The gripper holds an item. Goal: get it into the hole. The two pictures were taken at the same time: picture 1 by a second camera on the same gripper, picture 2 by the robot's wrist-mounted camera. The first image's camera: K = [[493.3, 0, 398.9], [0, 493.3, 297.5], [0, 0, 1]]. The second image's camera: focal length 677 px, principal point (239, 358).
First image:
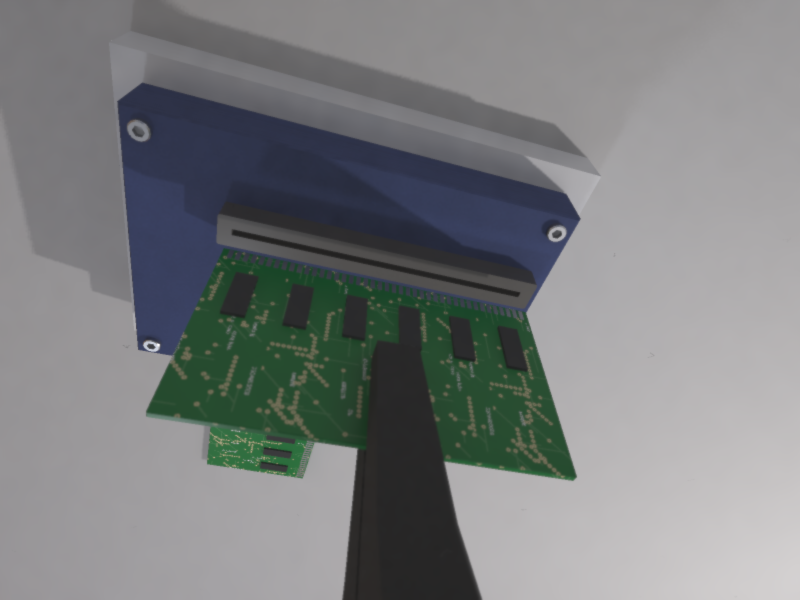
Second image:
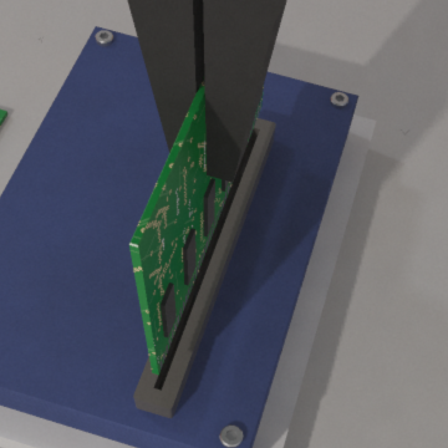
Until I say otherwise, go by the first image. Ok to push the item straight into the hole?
Yes. It's lined up and straight, so guide it straight in.
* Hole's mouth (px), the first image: (383, 265)
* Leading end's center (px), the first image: (382, 283)
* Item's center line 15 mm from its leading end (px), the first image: (381, 319)
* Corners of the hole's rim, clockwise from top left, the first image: (237, 230), (515, 291), (513, 296), (237, 236)
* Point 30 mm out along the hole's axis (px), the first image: (381, 336)
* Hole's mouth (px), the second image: (211, 246)
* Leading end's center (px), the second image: (212, 227)
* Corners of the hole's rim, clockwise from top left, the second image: (251, 131), (258, 133), (163, 384), (155, 382)
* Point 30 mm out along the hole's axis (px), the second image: (213, 172)
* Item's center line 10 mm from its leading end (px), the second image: (212, 202)
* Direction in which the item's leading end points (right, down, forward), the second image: [-0.05, 0.41, 0.91]
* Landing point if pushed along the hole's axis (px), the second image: (211, 246)
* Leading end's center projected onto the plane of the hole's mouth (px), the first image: (383, 265)
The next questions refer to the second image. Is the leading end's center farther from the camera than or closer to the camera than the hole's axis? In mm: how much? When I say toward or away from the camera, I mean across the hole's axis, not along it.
0 mm
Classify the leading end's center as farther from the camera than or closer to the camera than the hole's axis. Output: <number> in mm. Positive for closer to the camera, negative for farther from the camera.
0
